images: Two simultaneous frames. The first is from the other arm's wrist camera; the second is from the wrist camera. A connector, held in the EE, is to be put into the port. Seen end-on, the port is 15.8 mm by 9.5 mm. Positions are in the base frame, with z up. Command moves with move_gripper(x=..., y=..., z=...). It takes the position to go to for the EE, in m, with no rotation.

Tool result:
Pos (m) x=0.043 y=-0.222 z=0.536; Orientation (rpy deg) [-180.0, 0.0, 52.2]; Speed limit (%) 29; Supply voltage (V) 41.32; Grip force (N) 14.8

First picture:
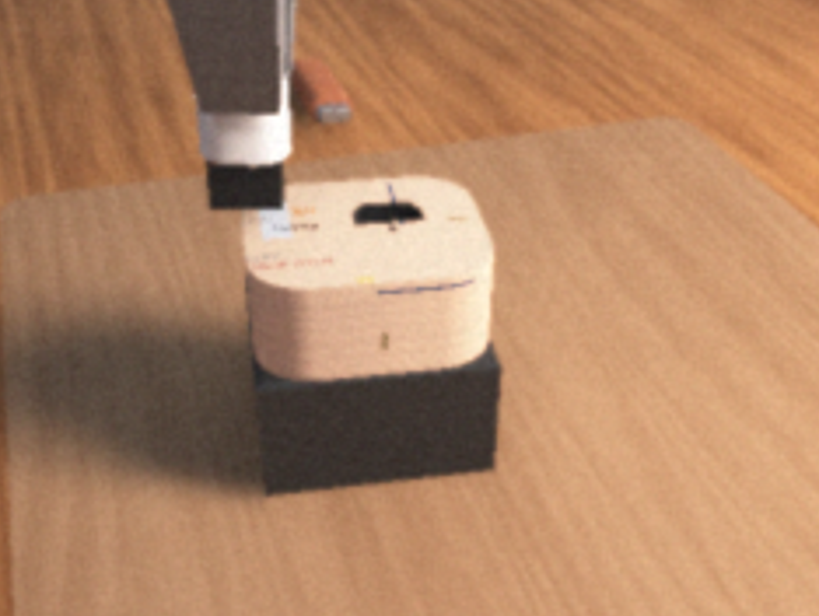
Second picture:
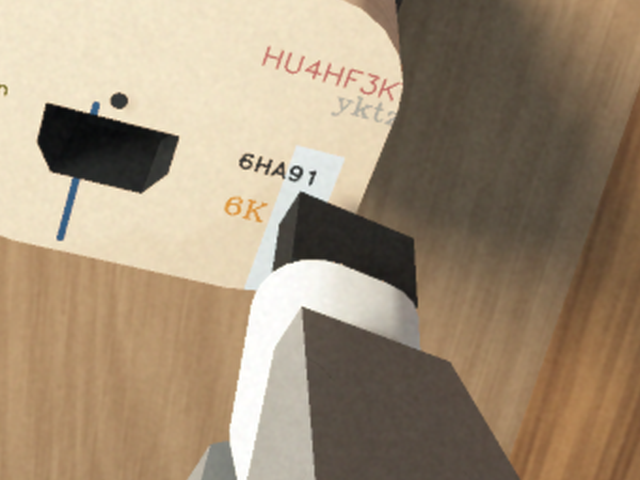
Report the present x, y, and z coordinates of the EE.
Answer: x=0.043 y=-0.222 z=0.536
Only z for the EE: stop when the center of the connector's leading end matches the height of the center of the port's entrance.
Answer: move_gripper(x=0.043, y=-0.222, z=0.531)
